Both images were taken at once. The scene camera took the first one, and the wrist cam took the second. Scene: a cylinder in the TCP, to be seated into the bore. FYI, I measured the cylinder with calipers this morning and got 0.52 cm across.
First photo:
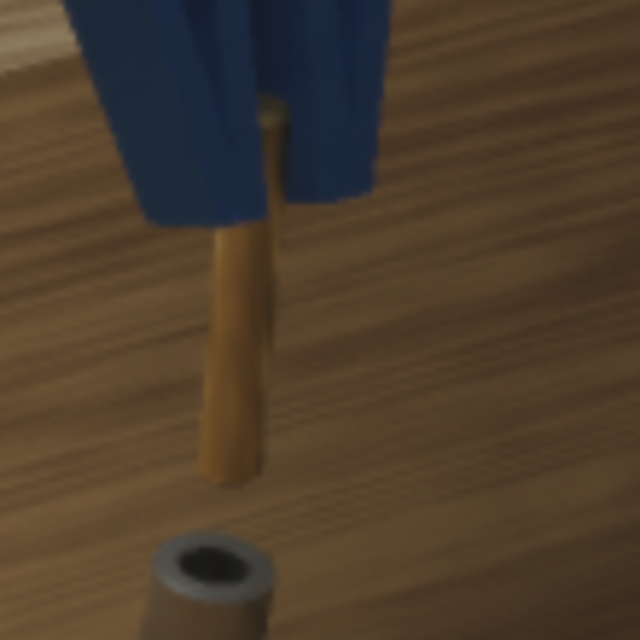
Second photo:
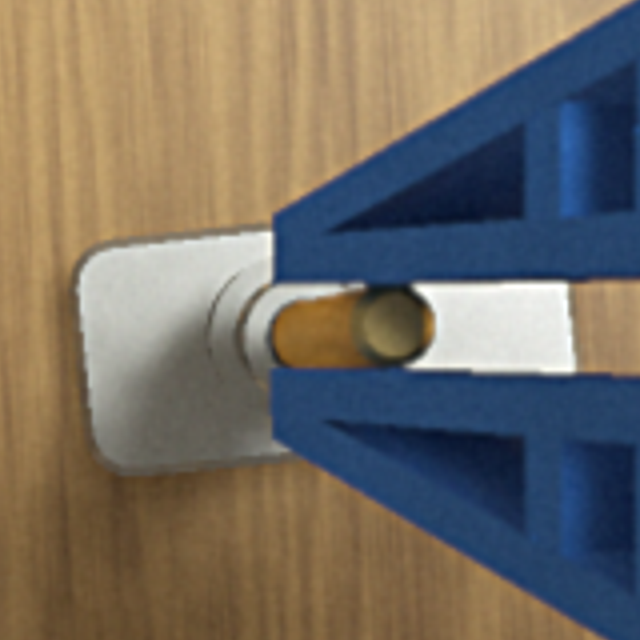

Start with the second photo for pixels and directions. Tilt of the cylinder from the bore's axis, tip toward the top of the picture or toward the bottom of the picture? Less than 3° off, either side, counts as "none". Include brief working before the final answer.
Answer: Tip at (307, 335)
30 mm back along its center line: (385, 326)
If it were straight, that would be at (334, 340)
The difference has a component of 13.9 px toward the top of the picture
At about 16.56 px/mm, that's 13.9 / 16.56 = 0.8 mm
Its back end leans asin(0.8 / 30) = 2° that way, so its tip points toward the bottom of the picture
=> none
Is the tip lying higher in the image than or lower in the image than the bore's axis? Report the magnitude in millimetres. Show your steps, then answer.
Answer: Tip at (307, 335), bore at (306, 339)
Gap along the axis ≈ 9.0 mm
Pushed straight in, it lands at (300, 333)
Its miss has a component of 5.2 px toward the top of the picture
Scale that way ≈ 13.03 px/mm
Offset = 5.2 / 13.03 = 0.4 mm
=> 0.4 mm higher
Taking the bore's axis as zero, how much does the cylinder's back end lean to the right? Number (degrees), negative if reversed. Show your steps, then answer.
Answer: Tip at (307, 335)
30 mm back along its center line: (385, 326)
If it were straight, that would be at (334, 340)
The difference has a component of 50.6 px to the right
At about 16.88 px/mm, that's 50.6 / 16.88 = 3.0 mm
Its back end leans asin(3.0 / 30) = 6° that way, so its tip points to the left
=> 6
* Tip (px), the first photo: (229, 475)
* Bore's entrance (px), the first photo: (214, 563)
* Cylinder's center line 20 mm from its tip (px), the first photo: (247, 255)
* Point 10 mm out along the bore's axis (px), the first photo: (232, 461)
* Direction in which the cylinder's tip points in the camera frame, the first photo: [0.06, 0.82, 0.57]
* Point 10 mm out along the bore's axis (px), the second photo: (314, 340)
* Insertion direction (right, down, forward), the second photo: [0.13, 0.00, 0.99]
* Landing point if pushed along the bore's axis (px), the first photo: (213, 567)
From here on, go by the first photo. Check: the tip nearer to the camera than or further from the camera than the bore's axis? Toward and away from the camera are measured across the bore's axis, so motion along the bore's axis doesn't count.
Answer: Nearer
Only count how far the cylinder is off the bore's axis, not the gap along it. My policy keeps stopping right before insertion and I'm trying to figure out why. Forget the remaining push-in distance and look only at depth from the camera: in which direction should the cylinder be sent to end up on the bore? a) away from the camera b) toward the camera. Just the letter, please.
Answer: a
